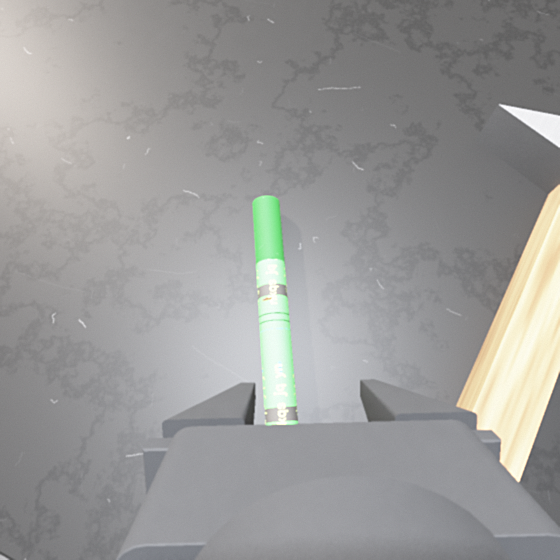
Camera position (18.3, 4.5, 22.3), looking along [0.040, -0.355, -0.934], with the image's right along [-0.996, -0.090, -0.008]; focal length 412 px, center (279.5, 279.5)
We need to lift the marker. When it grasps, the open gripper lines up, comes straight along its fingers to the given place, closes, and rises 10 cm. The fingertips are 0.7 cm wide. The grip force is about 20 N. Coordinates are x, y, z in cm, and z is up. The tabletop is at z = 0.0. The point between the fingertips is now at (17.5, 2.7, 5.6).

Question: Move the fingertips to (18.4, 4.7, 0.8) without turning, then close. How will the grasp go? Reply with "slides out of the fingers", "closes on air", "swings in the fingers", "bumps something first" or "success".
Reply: success

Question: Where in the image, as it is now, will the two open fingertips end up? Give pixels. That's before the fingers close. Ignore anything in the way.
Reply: (239, 442) and (323, 440)

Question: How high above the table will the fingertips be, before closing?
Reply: 0.8 cm

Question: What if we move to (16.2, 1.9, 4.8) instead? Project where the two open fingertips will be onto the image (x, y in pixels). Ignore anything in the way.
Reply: (290, 376) and (389, 373)

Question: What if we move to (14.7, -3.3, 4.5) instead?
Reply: (329, 268) and (417, 266)

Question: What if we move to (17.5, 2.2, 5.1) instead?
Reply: (257, 379) and (358, 376)
